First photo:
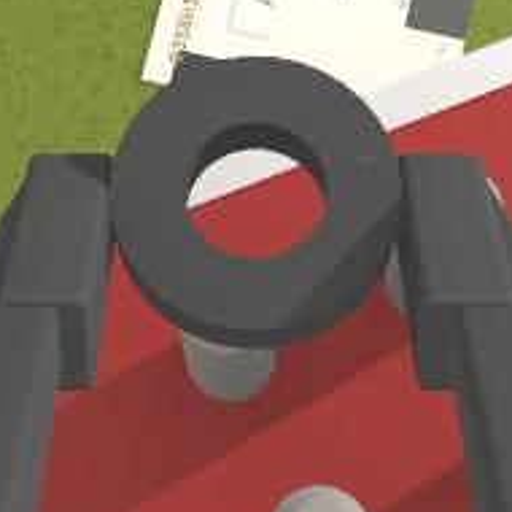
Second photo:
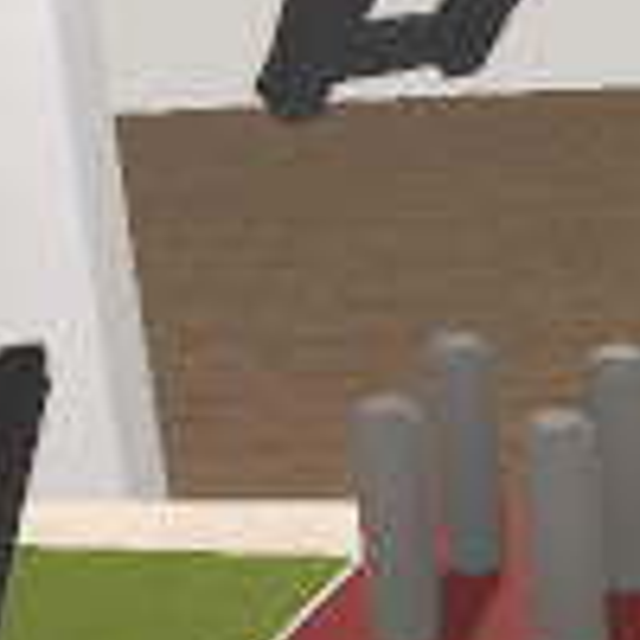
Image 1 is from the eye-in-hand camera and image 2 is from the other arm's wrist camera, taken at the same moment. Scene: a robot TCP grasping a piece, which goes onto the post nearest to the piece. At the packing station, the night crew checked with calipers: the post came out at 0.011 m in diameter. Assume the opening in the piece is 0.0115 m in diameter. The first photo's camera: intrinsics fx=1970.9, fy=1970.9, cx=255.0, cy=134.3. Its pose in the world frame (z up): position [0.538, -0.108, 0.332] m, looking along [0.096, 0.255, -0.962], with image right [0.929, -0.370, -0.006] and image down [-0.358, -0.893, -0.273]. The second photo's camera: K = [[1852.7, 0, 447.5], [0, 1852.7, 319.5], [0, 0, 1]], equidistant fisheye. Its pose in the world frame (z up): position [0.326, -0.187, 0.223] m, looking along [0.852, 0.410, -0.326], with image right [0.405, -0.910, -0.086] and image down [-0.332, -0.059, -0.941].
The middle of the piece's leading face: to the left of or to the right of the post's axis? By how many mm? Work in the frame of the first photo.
3.6 mm right

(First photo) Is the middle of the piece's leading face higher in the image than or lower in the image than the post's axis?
Lower

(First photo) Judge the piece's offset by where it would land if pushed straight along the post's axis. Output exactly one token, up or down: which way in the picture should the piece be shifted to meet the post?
up

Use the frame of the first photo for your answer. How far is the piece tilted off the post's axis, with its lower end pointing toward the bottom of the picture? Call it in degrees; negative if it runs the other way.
6
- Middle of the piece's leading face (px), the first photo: [255, 213]
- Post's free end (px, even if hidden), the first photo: [224, 299]
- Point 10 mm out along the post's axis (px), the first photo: [222, 280]
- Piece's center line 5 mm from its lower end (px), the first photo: [255, 192]
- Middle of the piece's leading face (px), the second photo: [379, 67]
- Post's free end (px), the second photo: [382, 403]
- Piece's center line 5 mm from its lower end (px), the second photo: [373, 32]
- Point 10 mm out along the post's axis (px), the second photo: [375, 339]
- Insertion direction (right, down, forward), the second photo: [0.09, 0.94, 0.33]
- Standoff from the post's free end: 49.4 mm
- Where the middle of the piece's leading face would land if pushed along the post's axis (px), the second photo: [412, 399]
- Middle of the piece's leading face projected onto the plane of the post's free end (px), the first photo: [258, 322]
